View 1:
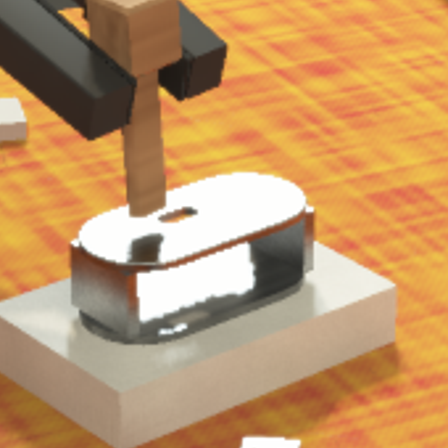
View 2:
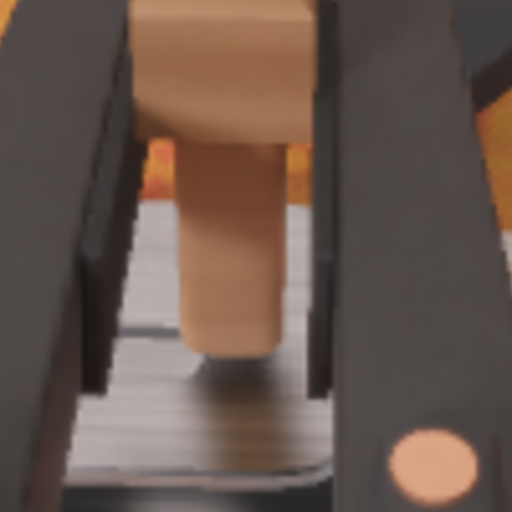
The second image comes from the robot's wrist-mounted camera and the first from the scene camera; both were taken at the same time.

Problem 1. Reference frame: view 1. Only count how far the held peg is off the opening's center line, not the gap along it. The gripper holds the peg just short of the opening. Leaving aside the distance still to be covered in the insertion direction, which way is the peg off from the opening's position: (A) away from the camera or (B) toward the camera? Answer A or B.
B
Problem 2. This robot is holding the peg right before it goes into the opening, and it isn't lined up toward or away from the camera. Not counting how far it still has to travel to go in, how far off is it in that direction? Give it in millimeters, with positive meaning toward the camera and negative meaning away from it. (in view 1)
+5.0 mm
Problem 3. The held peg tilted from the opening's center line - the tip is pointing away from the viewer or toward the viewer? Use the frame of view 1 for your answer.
Away
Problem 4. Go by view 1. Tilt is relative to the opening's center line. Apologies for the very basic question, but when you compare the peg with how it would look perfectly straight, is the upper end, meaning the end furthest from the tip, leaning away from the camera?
No
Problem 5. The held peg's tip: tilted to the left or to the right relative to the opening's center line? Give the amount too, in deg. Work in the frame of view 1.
3° right
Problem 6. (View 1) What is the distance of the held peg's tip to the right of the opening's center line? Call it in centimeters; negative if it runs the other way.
-0.65
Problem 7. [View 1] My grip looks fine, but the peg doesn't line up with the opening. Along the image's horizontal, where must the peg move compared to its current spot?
To the right of it.
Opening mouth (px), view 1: [178, 215]
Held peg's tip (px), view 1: [147, 209]
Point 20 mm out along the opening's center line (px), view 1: [177, 131]
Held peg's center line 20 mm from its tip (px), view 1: [141, 126]
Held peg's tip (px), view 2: [232, 330]
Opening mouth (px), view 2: [148, 353]
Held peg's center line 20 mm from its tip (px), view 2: [231, 195]
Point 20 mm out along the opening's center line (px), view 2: [125, 221]
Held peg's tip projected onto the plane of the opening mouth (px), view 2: [235, 355]
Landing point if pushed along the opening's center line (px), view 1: [148, 225]
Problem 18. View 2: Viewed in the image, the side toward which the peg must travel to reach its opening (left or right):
Left
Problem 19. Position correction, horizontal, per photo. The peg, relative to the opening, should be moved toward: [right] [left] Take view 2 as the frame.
Left
